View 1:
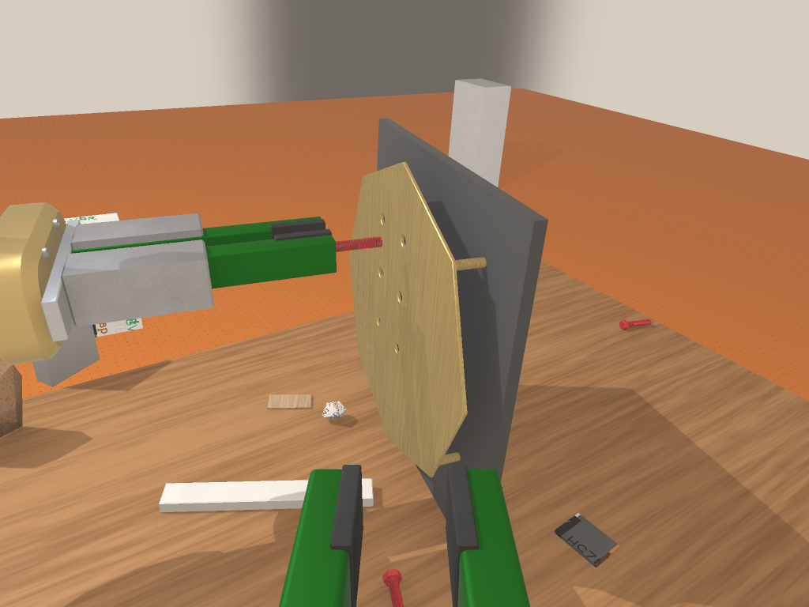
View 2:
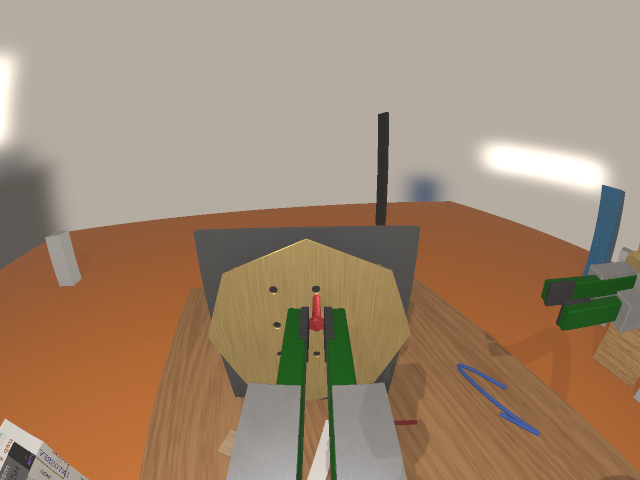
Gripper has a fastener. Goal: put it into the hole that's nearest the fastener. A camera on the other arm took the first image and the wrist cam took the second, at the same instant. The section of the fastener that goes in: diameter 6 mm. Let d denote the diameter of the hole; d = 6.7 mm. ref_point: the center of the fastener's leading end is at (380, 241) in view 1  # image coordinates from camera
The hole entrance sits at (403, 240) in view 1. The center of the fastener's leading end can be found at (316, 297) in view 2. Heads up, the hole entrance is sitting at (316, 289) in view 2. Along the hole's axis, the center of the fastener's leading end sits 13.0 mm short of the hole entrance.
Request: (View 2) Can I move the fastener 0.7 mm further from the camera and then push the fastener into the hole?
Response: Yes. It's already straight, so go ahead.
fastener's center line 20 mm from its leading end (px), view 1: (345, 245)
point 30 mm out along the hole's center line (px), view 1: (351, 245)
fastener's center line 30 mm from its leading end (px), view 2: (316, 323)
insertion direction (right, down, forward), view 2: [-0.03, -0.32, 0.95]
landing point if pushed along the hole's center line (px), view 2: (315, 288)
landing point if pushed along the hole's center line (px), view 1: (403, 239)
